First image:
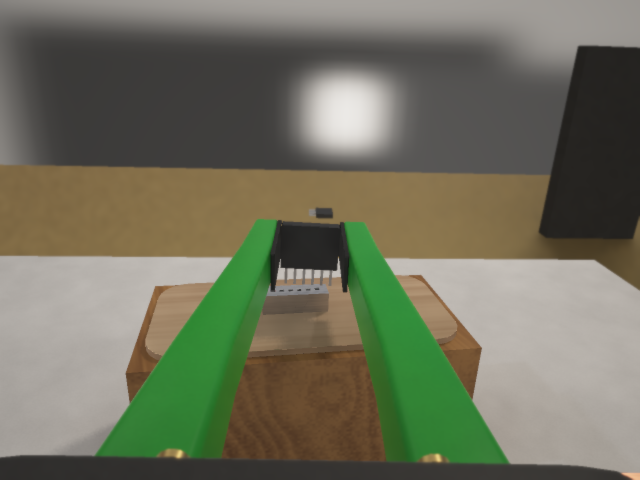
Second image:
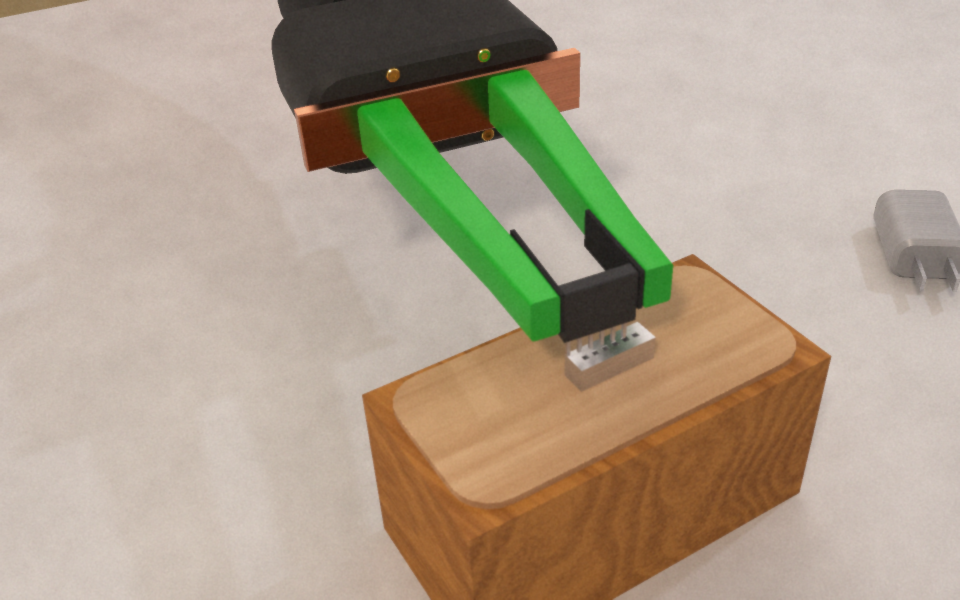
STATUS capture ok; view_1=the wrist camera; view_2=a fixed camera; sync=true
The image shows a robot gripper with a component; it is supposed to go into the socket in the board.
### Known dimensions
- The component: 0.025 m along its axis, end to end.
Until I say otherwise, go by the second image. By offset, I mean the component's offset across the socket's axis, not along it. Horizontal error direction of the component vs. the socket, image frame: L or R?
L
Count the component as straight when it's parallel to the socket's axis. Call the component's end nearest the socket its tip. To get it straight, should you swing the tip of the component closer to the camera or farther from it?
closer
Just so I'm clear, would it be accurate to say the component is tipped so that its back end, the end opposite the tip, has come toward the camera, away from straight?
Yes
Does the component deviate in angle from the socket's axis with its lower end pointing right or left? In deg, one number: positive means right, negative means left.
0
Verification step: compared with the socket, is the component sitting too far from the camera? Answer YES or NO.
NO
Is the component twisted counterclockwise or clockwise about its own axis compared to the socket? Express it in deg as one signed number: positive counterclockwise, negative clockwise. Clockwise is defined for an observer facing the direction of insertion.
-9
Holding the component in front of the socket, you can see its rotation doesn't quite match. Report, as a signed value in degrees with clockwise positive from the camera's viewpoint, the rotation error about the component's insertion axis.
+9 degrees
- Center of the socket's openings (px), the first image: x=294, y=289
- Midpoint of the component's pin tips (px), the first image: x=307, y=284
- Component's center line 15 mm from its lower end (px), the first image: x=309, y=248
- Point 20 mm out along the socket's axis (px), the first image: x=295, y=242
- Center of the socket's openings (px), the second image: x=610, y=345
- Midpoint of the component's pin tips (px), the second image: x=595, y=345
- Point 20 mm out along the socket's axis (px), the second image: x=613, y=290
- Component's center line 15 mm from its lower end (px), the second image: x=597, y=306
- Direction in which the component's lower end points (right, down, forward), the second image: [0.06, 0.75, 0.66]
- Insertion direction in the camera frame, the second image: [0.05, 0.78, 0.62]
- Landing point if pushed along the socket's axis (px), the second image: x=595, y=351
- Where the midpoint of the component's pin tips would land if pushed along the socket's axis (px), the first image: x=307, y=289
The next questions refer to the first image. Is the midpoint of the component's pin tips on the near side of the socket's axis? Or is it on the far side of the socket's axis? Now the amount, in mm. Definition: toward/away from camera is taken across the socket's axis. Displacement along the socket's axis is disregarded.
0.5 mm to the far side
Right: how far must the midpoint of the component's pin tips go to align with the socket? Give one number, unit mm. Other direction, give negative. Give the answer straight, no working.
-5.0
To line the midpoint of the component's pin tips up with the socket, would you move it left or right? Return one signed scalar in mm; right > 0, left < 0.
-5.0
